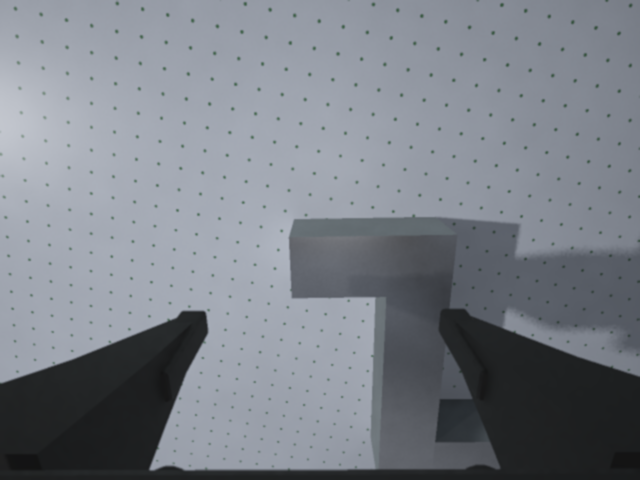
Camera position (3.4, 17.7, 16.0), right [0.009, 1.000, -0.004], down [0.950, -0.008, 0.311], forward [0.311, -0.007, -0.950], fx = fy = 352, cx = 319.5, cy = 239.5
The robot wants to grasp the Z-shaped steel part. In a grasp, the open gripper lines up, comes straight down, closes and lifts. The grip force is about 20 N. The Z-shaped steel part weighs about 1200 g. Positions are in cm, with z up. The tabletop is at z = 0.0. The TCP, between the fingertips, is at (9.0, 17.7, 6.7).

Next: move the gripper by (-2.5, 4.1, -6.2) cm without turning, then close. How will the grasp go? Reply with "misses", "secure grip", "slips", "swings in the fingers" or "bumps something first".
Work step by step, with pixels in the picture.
Open fingertips: (336, 198) and (492, 197)
Their height above the table: 0.5 cm
Way in: clear.
Between the pads: nothing. They close 0.7 cm to the side of it.
Answer: misses

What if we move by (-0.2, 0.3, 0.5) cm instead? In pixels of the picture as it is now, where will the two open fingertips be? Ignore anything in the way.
(211, 324) and (454, 322)

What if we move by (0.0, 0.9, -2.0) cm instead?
(249, 291) and (445, 290)

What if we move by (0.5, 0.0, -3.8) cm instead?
(238, 284) and (408, 282)

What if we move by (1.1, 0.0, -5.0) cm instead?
(245, 283) and (400, 282)

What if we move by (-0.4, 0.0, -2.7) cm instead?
(229, 273) and (416, 272)

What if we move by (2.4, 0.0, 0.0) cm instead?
(216, 388) and (431, 387)

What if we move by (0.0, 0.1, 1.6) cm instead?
(192, 355) and (462, 354)

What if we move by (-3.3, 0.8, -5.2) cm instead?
(257, 184) and (425, 182)
